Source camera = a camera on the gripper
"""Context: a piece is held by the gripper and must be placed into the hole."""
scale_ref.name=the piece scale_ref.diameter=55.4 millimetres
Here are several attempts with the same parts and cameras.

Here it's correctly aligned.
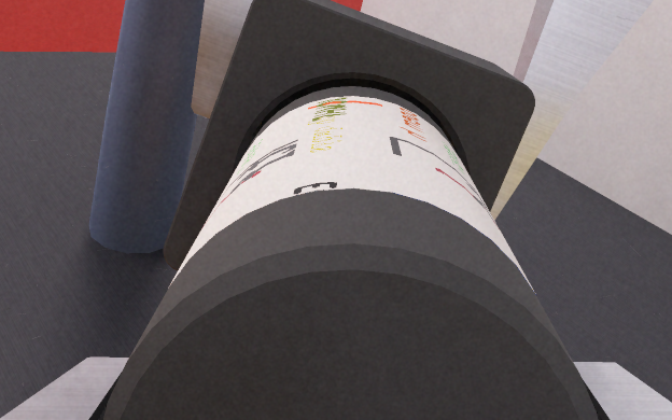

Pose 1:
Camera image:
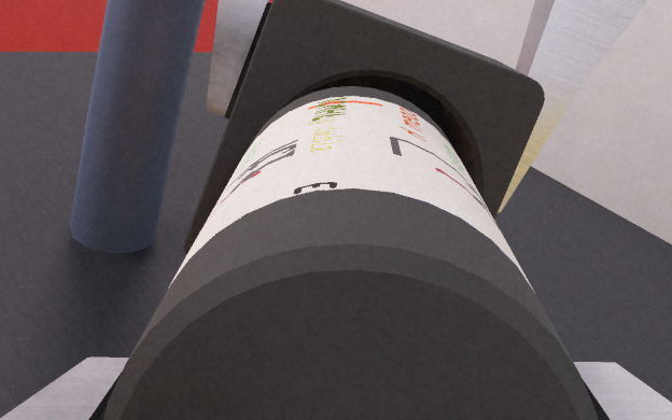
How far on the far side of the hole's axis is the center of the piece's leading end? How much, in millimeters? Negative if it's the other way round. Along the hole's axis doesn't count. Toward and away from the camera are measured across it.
-1.2
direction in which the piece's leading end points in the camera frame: [0.02, -0.16, 0.99]

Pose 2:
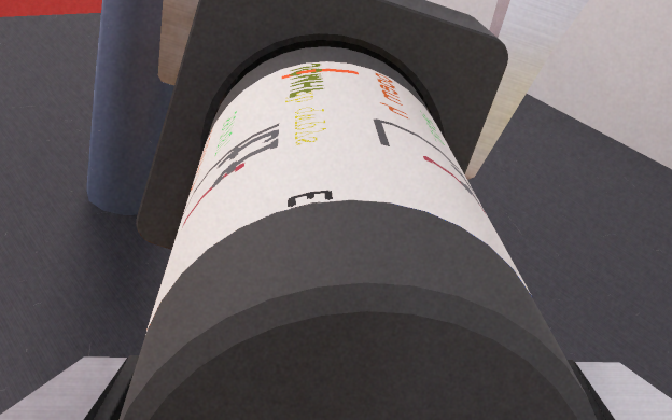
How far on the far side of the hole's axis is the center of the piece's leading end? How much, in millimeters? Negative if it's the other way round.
-0.4
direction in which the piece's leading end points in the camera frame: [-0.05, -0.28, 0.96]

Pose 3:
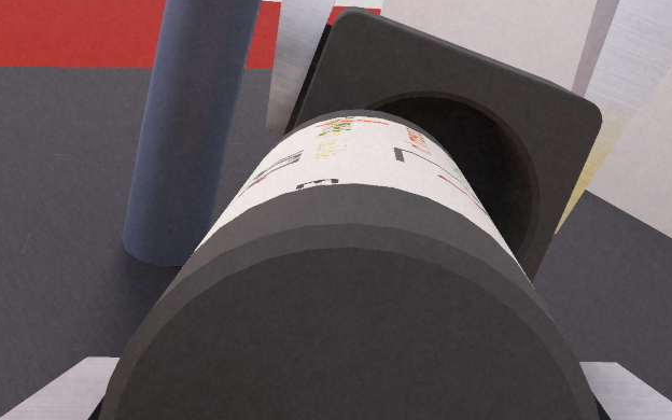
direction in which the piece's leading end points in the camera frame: [0.04, -0.10, 0.99]
